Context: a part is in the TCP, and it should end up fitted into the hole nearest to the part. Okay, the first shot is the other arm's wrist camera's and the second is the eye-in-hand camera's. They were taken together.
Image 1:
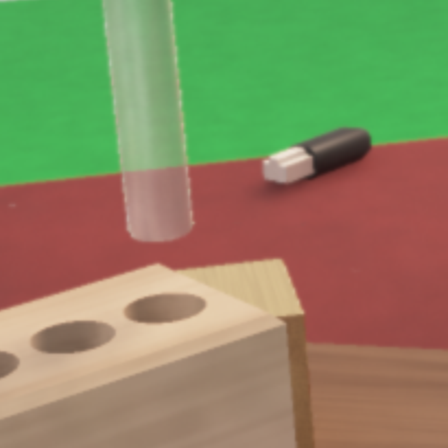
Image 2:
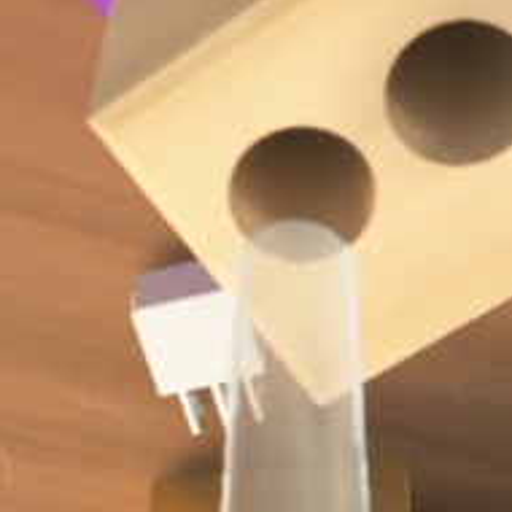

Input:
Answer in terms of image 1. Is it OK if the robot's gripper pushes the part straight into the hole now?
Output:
Yes. It's lined up and straight, so push it straight in.
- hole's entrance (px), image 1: (164, 307)
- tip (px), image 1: (161, 232)
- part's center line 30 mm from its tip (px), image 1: (143, 61)
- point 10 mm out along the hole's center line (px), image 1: (159, 253)
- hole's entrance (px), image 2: (302, 195)
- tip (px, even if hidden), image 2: (294, 269)
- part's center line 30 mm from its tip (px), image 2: (295, 454)
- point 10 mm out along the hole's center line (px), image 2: (302, 244)
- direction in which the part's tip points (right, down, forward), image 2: [0.00, -0.63, 0.78]
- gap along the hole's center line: 13.6 mm
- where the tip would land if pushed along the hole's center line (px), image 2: (295, 201)
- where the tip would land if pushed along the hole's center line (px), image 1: (168, 306)
